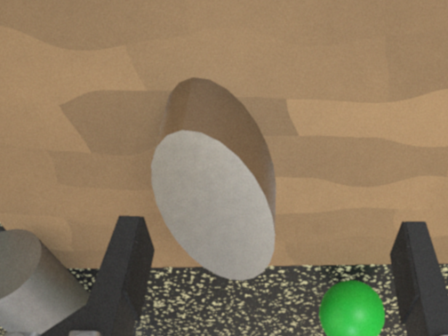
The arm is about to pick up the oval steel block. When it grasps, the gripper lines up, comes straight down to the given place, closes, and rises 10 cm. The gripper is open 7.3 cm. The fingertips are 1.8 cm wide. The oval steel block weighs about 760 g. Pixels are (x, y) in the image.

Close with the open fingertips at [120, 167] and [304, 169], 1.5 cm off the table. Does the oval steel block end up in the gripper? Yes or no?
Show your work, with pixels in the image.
Way in: clear.
The fingers overlap it by 1.3 cm from their tips.
Width at the pads: 4.3 cm
Once gripped, the pads press on it about 5° from head-on.
Weight: about 760 g
Center of mass: [221, 193], 1.7 cm horizontally from the middle of where it's gripped
The pads can hold that.
Answer: Yes
